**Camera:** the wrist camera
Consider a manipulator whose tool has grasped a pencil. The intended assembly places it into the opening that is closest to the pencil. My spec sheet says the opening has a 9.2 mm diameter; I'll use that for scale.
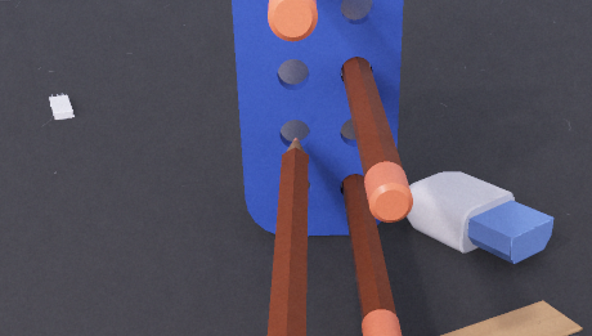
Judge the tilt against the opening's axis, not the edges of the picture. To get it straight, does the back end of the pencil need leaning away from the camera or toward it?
Toward the camera
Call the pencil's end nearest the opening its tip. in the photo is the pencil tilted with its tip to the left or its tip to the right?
right
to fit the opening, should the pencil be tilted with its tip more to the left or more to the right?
left
